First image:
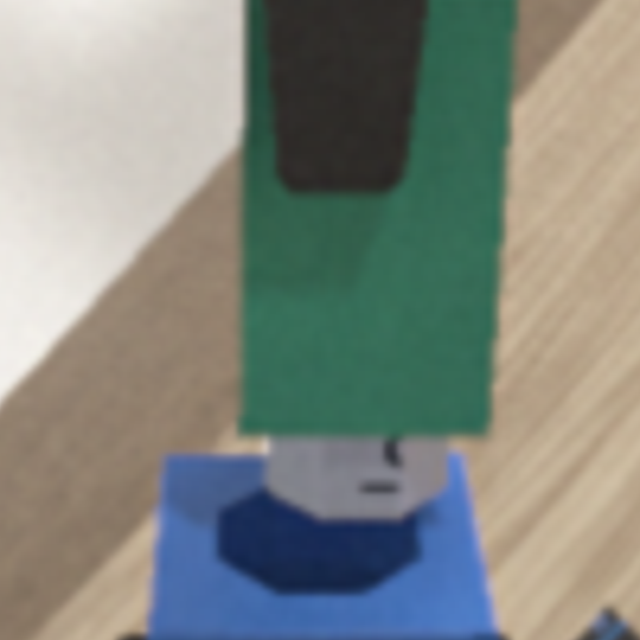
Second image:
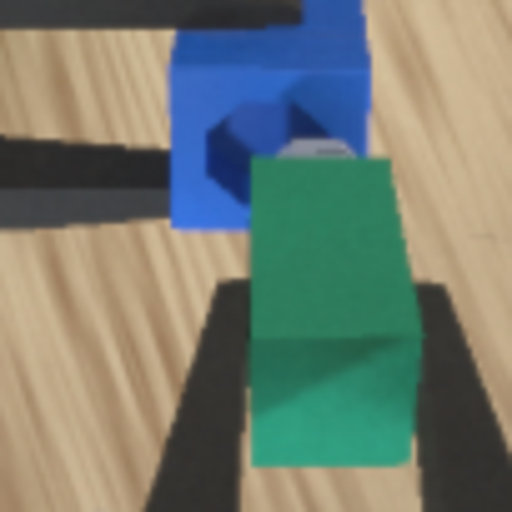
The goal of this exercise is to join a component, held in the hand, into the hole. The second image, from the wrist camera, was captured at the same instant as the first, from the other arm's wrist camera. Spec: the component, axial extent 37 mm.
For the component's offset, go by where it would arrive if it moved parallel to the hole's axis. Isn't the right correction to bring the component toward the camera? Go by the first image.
Yes

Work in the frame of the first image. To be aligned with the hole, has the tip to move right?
no

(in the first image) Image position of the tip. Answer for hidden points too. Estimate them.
(355, 474)

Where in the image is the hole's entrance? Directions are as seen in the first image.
(318, 535)

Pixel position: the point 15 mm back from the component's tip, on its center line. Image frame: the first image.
(363, 278)

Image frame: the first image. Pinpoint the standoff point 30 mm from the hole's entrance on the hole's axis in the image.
(328, 118)

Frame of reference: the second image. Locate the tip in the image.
(314, 184)

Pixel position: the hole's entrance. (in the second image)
(268, 155)

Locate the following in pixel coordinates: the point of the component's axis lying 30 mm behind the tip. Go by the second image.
(329, 358)

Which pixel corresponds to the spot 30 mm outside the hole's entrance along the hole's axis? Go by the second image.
(264, 322)

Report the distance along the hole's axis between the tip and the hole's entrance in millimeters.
2 mm

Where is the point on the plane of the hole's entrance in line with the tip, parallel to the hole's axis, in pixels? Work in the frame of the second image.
(314, 176)

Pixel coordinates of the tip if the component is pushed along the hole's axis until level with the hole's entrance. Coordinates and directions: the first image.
(354, 494)

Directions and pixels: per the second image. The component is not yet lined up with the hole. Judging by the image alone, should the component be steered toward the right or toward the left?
Toward the left
